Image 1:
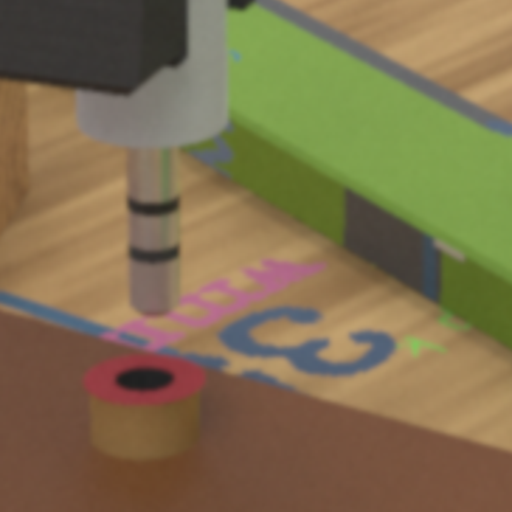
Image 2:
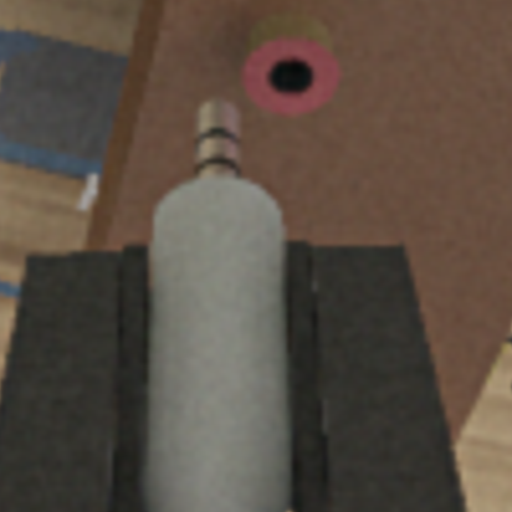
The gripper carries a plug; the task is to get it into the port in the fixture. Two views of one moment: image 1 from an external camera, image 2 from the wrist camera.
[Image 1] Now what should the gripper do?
Shift the plug 0.8 mm left and 6.5 mm to the near side. Then push it straight in.
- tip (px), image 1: (154, 309)
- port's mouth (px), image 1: (144, 379)
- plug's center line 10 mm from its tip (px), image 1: (153, 175)
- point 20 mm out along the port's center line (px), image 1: (140, 104)
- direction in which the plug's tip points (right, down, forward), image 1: [-0.06, 0.94, 0.34]
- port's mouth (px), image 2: (291, 76)
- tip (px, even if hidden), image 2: (217, 112)
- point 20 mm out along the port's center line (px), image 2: (302, 239)
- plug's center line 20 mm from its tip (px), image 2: (218, 280)
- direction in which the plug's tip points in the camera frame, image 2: [0.07, -0.60, 0.80]
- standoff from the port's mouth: 2.3 mm
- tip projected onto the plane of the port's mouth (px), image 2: (216, 95)
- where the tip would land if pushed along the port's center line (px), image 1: (155, 339)

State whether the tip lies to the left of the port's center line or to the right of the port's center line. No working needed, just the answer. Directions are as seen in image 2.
left

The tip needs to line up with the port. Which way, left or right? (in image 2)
right
